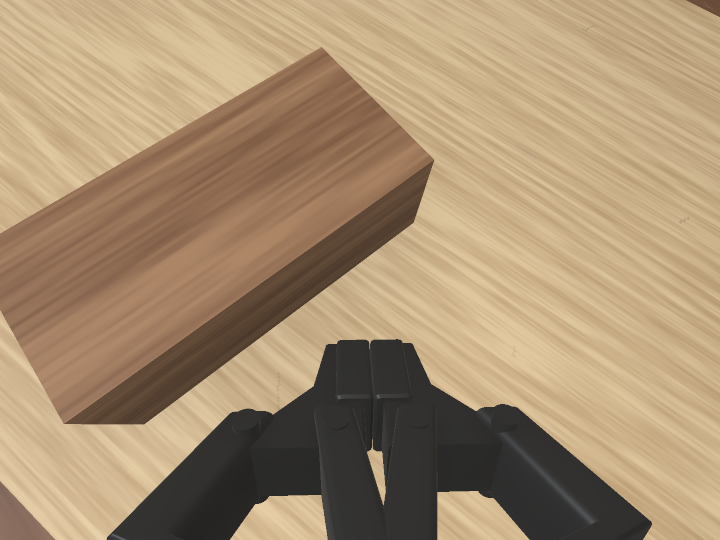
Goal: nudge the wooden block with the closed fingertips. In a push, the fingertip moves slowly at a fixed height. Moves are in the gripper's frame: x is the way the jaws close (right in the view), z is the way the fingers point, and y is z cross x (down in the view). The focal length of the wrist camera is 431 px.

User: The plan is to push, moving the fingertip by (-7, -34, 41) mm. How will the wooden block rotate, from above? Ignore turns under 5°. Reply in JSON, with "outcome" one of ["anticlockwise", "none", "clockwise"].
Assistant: {"outcome": "anticlockwise"}

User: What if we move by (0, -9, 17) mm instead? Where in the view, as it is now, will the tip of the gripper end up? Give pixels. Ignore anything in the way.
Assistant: (366, 293)

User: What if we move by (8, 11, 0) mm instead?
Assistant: (401, 399)

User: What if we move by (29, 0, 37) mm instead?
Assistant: (460, 279)
